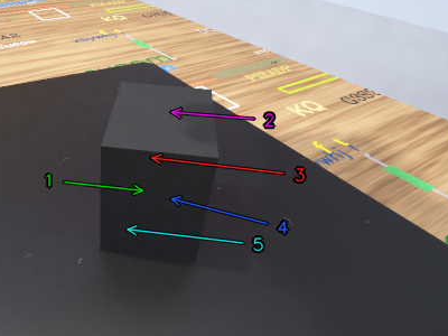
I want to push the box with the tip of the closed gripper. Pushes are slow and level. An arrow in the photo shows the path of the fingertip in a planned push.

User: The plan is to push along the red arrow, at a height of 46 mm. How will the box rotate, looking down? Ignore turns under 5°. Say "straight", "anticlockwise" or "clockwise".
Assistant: clockwise

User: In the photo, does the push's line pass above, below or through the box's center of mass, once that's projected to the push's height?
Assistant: Below it

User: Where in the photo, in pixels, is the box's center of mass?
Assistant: (156, 168)

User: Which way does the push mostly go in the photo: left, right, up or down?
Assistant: left

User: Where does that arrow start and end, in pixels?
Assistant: From (283, 173) to (152, 157)
